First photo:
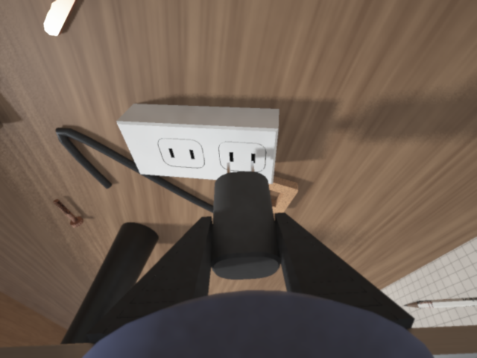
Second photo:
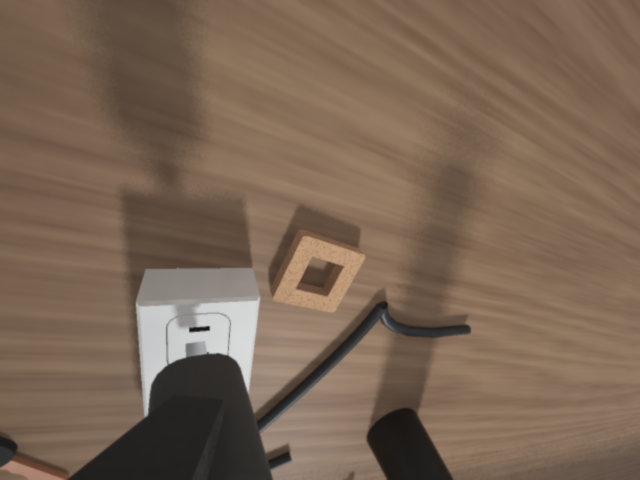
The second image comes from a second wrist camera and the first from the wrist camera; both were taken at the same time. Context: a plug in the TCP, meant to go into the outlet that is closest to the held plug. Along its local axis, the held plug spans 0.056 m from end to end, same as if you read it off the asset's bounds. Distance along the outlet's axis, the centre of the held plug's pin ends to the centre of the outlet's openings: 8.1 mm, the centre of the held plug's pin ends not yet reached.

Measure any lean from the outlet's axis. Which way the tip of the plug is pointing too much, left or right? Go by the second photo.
It points too much to the left.
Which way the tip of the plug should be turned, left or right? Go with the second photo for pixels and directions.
It should be turned to the right.
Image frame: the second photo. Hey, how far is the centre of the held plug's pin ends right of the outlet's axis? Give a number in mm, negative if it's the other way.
-1.2
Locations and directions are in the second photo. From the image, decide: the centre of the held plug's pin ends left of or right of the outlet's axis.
Left
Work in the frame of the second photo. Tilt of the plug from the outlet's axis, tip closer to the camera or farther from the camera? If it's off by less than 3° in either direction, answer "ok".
Farther
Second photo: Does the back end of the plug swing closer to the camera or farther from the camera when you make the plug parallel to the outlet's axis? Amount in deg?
9.8° farther
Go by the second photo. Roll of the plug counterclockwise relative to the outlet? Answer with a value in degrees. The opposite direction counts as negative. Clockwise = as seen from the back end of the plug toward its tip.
0.4
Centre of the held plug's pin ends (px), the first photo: (240, 165)
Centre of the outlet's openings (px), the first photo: (242, 157)
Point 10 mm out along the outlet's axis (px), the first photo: (239, 169)
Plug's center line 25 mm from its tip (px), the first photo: (242, 202)
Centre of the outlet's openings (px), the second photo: (199, 342)
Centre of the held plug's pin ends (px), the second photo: (195, 359)
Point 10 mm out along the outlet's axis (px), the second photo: (198, 363)
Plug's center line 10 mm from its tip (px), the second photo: (196, 378)
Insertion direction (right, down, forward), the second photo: [-0.32, -0.43, 0.84]
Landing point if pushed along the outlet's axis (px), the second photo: (195, 342)
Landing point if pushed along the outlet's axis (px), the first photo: (242, 156)
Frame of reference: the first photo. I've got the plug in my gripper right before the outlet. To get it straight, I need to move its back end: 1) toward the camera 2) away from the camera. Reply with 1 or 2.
1
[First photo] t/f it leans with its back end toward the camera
false
